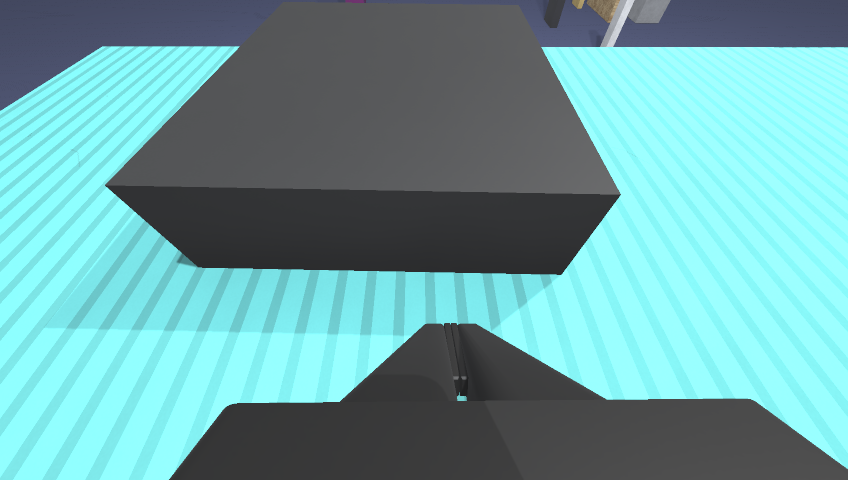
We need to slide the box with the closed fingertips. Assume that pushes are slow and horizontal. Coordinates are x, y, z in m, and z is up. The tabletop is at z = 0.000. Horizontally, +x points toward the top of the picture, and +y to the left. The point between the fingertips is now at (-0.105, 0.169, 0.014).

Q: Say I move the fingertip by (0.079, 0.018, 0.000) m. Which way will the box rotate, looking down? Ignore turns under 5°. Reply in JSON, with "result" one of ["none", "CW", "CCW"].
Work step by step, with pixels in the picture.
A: The push goes from (450, 330) to (407, 177).
In the picture, it goes mostly up.
The center of mass is at (392, 108). Projected to the push's height, it's at (393, 125).
The push's line passes through the center of mass.
Pushing up, through the center of mass, slides it with almost no turn.
Answer: {"result": "none"}
